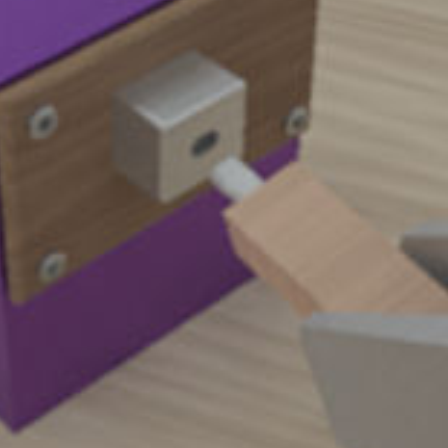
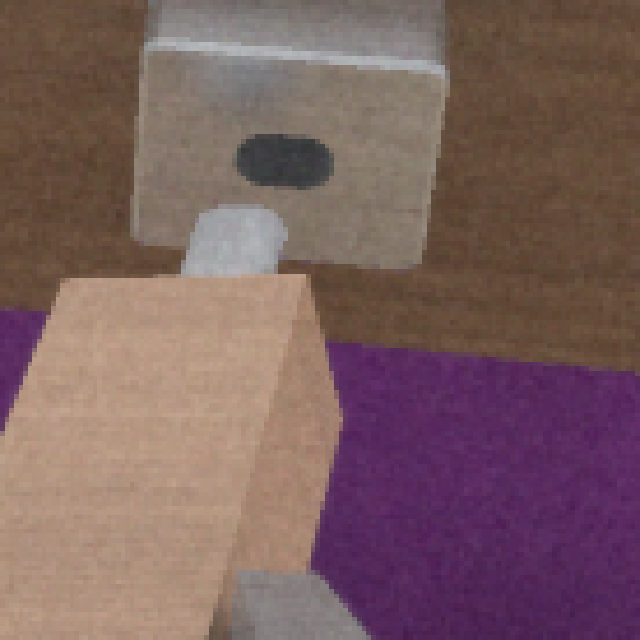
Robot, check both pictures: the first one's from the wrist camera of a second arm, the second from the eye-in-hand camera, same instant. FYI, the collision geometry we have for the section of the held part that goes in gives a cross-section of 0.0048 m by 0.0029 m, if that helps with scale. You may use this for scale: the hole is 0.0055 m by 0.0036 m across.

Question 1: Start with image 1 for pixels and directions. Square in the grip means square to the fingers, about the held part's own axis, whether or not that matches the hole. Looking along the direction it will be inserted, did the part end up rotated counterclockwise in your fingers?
Yes

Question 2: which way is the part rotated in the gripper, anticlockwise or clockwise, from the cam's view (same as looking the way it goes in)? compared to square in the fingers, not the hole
anticlockwise

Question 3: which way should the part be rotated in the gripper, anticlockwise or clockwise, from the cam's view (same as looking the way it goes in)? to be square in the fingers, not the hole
clockwise

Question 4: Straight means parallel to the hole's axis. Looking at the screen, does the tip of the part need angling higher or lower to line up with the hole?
Lower

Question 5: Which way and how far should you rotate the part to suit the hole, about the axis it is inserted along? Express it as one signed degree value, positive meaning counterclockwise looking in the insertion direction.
-16°

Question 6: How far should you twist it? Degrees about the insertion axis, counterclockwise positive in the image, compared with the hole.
-16

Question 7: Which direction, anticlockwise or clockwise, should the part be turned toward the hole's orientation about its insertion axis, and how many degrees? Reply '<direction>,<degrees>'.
clockwise,16

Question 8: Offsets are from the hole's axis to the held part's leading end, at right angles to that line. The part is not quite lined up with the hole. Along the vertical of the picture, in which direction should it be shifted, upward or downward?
Upward

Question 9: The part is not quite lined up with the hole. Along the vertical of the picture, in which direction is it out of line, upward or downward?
Downward

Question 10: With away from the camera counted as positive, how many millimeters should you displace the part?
1.3 mm

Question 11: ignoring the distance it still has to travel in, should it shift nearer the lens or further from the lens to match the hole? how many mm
further from the lens, 1.3 mm

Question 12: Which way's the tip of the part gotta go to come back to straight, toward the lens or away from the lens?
Toward

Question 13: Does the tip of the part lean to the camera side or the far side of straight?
It leans to the far side, by 5°.
